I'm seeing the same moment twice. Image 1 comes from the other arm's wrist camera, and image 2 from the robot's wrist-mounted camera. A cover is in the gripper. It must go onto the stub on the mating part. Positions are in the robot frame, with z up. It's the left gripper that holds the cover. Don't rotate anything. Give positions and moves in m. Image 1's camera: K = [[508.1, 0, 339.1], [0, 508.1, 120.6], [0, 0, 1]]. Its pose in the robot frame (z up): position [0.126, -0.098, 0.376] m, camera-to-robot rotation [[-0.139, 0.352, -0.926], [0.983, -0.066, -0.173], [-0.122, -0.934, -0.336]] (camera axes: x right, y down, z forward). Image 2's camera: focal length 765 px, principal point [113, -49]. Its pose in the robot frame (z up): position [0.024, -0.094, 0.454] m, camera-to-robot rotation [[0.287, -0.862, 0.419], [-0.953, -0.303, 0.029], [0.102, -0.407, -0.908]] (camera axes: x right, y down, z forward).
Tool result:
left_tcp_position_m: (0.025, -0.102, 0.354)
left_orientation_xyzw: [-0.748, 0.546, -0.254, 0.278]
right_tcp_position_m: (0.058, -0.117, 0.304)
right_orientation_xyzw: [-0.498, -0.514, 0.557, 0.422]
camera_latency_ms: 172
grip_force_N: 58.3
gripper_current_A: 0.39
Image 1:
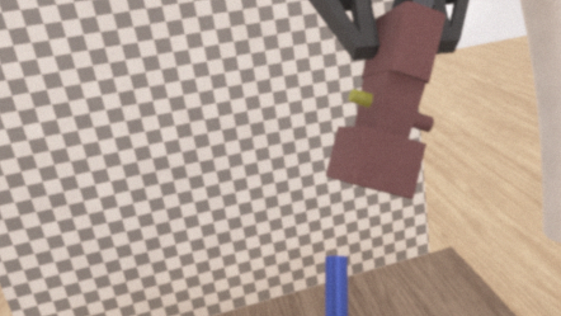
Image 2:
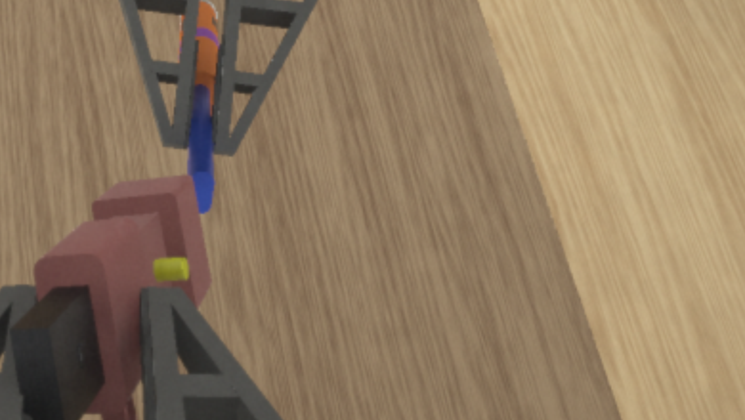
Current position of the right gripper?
(0.058, -0.117, 0.304)
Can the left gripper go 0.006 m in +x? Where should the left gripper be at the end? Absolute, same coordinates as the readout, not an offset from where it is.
(0.031, -0.102, 0.354)
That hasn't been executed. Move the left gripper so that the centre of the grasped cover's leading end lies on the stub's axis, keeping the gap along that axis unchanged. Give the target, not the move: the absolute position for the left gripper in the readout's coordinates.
(0.026, -0.108, 0.355)
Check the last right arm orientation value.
[-0.498, -0.514, 0.557, 0.422]
